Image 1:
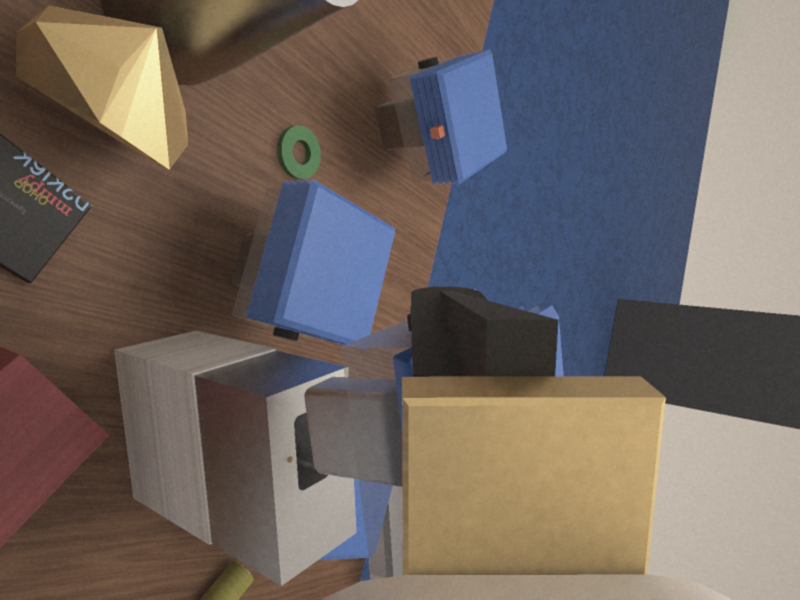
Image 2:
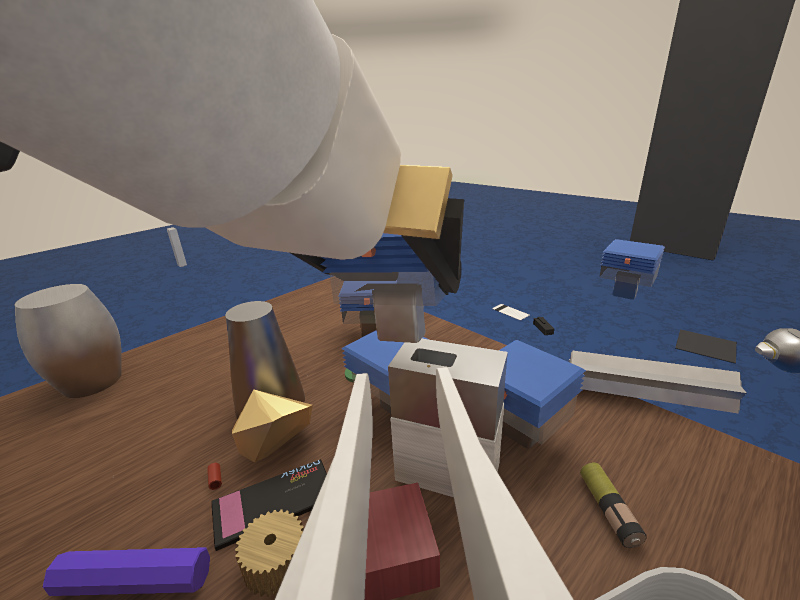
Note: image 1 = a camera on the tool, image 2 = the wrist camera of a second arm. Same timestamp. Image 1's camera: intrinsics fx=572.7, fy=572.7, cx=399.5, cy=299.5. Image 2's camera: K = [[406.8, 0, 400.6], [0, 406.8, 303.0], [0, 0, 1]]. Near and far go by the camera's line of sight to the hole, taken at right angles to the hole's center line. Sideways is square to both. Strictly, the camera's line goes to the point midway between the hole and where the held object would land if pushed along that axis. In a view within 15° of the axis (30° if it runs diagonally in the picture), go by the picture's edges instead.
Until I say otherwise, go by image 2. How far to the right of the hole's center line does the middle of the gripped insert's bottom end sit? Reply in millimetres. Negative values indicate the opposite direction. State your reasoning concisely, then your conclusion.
Tip at (401, 337), hole at (433, 357)
Gap along the axis ≈ 17.0 mm
Pushed straight in, it lands at (403, 361)
Its miss has a component of 30.9 px to the left
Scale that way ≈ 1.66 px/mm
Offset = 30.9 / 1.66 = 18.6 mm
=> -18.6
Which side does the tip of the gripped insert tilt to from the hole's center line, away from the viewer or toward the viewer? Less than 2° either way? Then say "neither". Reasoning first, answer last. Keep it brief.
Tip at (401, 337)
50 mm back along its center line: (392, 252)
If it were straight, that would be at (397, 255)
The difference has a component of 4.8 px away from the viewer
At about 0.62 px/mm, that's 4.8 / 0.62 = 7.7 mm
Its tail end leans asin(7.7 / 50) = 9° that way, so its tip points toward the viewer
=> Toward
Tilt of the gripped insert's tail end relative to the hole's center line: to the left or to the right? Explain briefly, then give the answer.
Tip at (401, 337)
50 mm back along its center line: (392, 252)
If it were straight, that would be at (397, 255)
The difference has a component of 5.2 px to the left
At about 1.86 px/mm, that's 5.2 / 1.86 = 2.8 mm
Its tail end leans asin(2.8 / 50) = 3° that way, so its tip points to the right
=> Left
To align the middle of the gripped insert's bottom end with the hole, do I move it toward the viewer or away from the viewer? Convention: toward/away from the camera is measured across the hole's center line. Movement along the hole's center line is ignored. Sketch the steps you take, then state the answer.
Image 2: tip at (401, 337), hole at (433, 357)
Image 1: tip at (324, 423), hole at (312, 447)
Let g be the gap along the axis, d the offset away from image 2's camera, and s the offset to the right in image 2
s ≈ -18.7 mm
In image 2 it looks 11.5 mm out along the axis: 0.83 g + 0.55 d + 0.02 s = 11.5
In image 1 it looks -7.5 mm across the axis (down is positive): -0.82 d + 0.58 s = -7.5
Solving: g = 17.0 mm, d = -4.1 mm
=> Away
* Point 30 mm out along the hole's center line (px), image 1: (381, 472)
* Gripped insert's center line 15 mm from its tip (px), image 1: (365, 428)
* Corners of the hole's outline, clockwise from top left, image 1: (293, 417), (326, 403), (330, 475), (298, 493)
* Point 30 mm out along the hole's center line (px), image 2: (433, 313)
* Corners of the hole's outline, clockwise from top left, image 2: (417, 347), (457, 354), (451, 367), (409, 360)
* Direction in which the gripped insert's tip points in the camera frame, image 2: [0.10, 0.95, 0.29]
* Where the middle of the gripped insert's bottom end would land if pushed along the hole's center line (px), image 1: (286, 411)
